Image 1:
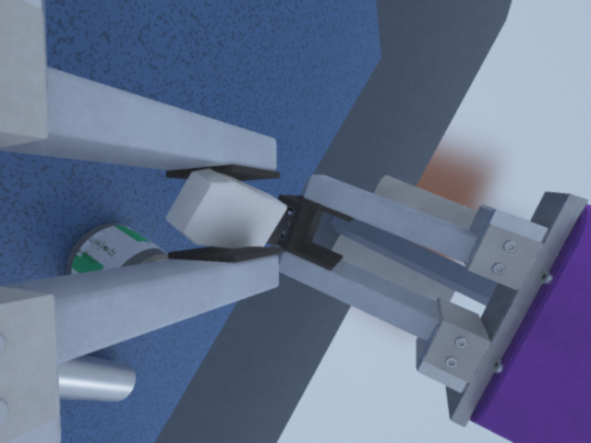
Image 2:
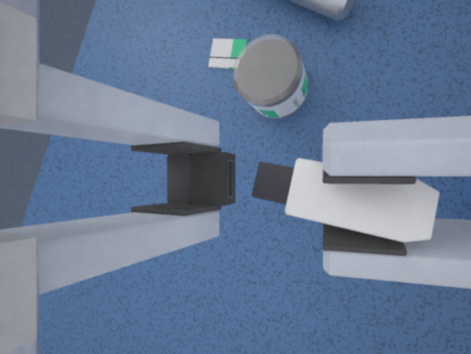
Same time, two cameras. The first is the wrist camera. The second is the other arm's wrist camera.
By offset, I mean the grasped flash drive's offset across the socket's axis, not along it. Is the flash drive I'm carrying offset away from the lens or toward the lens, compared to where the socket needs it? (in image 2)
It's offset toward the lens.

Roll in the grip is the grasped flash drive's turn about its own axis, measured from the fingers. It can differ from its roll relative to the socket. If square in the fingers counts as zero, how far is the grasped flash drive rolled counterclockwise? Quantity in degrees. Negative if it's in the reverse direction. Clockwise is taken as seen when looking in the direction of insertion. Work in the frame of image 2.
-32

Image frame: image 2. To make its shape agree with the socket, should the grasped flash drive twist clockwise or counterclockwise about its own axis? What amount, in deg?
counterclockwise, 8°
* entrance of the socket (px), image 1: [283, 221]
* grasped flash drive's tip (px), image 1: [279, 227]
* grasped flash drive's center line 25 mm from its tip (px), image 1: [244, 217]
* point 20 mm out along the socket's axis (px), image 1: [254, 224]
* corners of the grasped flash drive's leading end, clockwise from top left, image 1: [283, 210], [293, 216], [275, 245], [266, 238]
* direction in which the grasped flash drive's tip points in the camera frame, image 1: [0.38, 0.13, 0.91]
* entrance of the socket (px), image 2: [230, 178]
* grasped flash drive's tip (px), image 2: [256, 179]
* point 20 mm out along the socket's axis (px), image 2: [285, 178]
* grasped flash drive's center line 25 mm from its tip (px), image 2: [333, 195]
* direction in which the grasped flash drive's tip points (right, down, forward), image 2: [-0.92, -0.19, 0.33]
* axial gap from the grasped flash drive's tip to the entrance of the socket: 11 mm
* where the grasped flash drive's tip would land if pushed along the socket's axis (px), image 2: [226, 179]
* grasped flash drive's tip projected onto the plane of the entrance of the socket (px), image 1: [293, 226]
